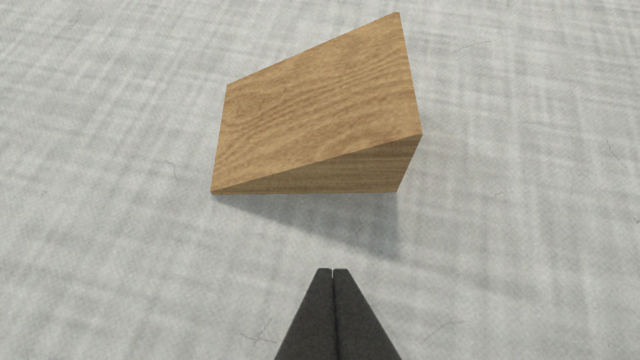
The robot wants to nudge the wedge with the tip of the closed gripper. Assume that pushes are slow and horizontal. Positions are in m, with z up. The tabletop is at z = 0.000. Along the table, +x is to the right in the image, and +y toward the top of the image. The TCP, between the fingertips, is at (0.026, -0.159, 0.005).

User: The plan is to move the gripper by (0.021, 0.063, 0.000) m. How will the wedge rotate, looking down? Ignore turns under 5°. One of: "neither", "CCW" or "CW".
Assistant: CCW

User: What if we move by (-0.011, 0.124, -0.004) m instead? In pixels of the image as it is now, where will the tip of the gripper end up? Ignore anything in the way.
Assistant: (305, 34)

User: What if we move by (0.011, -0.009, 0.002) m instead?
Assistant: (368, 311)
